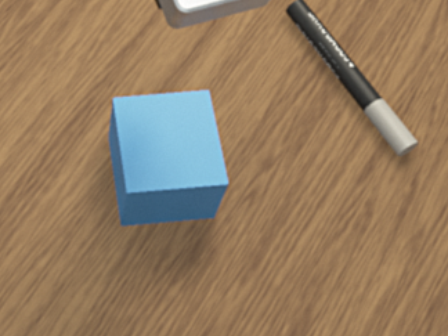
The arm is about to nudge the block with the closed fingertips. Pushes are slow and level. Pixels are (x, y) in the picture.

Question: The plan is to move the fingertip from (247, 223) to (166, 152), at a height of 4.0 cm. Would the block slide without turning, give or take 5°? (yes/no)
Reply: no
